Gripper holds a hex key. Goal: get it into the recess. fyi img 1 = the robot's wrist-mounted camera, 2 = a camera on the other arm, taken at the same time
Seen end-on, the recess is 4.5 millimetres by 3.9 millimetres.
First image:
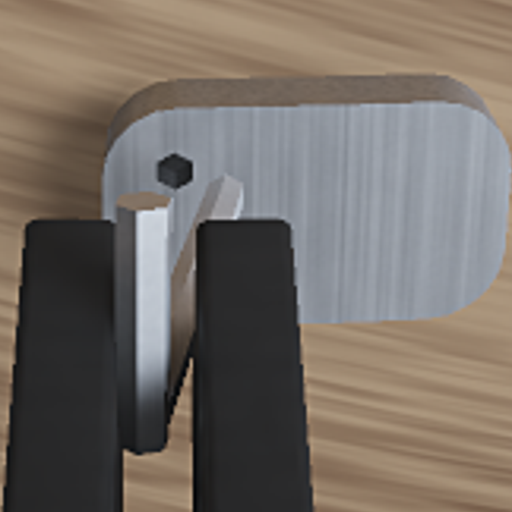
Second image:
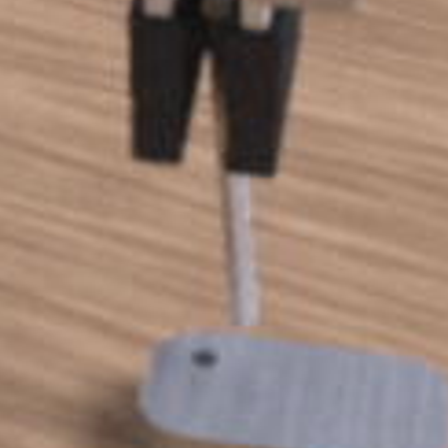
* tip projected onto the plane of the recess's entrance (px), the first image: [223, 165]
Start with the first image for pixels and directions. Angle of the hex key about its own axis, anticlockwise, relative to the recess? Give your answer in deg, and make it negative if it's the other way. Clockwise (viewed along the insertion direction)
-1
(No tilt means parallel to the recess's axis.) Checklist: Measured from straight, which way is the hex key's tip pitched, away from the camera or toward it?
The tip is pitched 6° away from the camera.
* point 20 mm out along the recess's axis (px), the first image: [177, 258]
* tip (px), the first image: [226, 191]
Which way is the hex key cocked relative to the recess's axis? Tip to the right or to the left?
right
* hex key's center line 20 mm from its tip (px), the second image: [233, 195]
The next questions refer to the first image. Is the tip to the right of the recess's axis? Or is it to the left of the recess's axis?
right
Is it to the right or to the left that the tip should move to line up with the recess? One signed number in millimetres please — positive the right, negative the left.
-5.2
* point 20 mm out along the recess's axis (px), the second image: [214, 239]
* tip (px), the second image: [244, 322]
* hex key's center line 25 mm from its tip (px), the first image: [190, 288]
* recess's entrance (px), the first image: [174, 171]
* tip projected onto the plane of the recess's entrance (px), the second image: [240, 361]
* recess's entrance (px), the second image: [204, 358]
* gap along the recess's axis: 6.6 mm
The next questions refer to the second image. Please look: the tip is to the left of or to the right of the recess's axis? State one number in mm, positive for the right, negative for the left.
5.2
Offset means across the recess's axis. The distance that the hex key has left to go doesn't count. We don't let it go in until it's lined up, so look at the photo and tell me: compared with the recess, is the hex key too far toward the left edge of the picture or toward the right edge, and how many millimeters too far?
Toward the right edge, 5.2 mm
